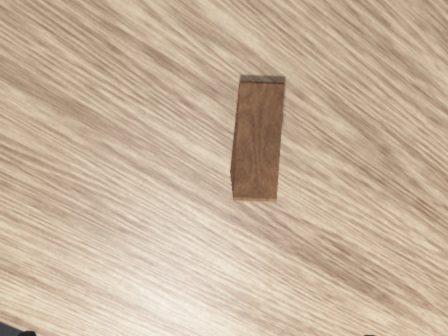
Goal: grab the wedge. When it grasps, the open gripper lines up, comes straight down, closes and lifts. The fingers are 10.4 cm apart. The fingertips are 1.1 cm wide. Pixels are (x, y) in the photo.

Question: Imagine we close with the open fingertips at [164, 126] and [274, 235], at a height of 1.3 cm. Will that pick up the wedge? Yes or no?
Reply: No
